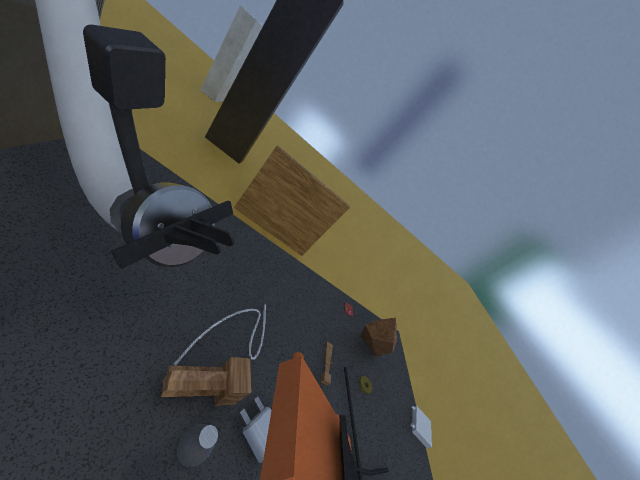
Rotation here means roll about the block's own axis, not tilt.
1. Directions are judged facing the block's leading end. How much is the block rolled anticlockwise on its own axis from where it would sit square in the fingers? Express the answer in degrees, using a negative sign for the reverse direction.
-24
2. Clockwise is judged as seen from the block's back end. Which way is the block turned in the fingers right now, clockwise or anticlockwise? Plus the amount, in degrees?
24 deg anticlockwise
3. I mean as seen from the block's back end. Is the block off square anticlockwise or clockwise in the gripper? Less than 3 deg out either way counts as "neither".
anticlockwise
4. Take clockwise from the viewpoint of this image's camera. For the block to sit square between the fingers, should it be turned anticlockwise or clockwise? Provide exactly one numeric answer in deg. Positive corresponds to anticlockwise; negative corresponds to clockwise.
-24
